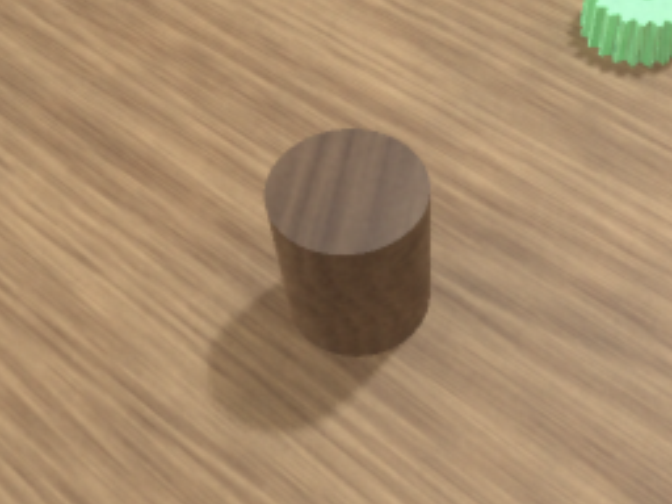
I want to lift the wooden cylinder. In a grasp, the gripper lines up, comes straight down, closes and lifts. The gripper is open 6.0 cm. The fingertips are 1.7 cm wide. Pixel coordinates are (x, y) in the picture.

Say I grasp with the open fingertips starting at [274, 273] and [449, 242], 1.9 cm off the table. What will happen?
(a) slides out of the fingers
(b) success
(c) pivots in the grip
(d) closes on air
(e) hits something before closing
b
